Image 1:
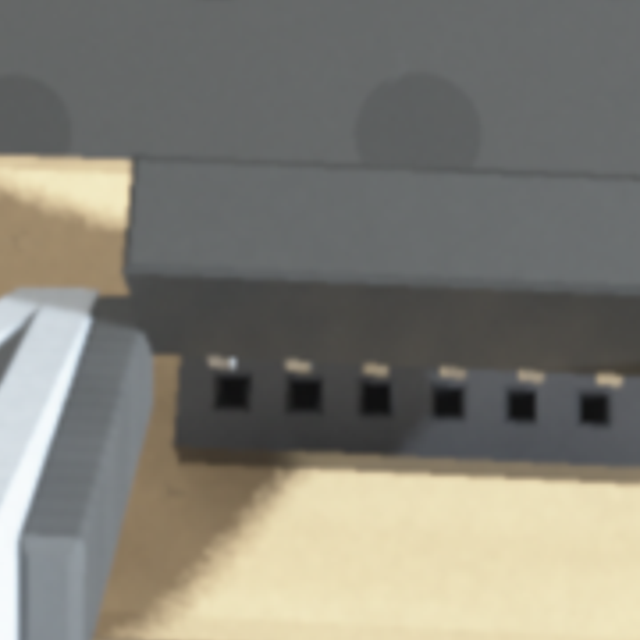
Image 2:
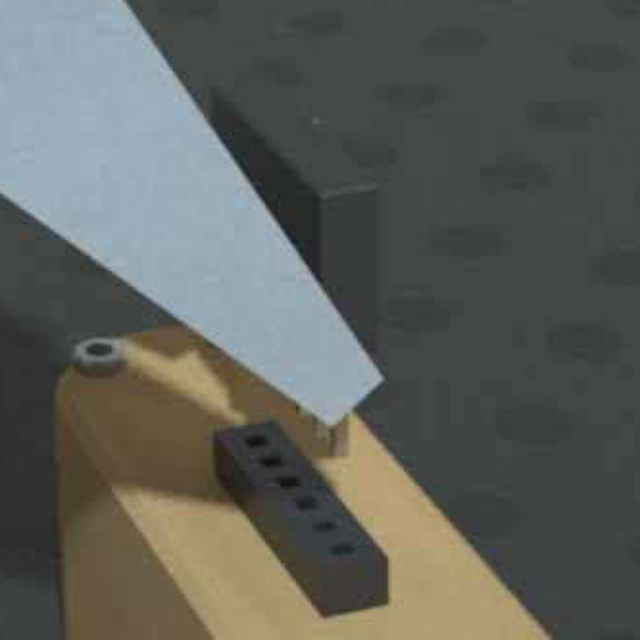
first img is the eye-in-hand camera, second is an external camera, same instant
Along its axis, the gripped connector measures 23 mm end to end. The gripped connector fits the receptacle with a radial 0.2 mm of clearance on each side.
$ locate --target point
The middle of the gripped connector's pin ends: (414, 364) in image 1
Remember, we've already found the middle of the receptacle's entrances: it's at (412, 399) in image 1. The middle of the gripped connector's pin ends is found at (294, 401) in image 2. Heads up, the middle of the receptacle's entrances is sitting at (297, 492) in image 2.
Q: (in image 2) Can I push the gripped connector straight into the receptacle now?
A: Yes. It's lined up and straight, so push it straight in.
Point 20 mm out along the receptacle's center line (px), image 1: (415, 294)
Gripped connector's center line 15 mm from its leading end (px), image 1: (417, 278)
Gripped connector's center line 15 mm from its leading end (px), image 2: (292, 226)
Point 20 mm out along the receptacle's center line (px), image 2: (294, 263)
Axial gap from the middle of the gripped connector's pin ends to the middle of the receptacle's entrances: 8 mm
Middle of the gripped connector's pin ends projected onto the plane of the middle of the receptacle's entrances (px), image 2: (296, 492)
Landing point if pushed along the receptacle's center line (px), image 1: (413, 402)

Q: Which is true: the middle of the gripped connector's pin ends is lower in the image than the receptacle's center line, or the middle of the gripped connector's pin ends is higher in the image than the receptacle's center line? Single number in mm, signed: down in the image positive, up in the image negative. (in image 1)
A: 0
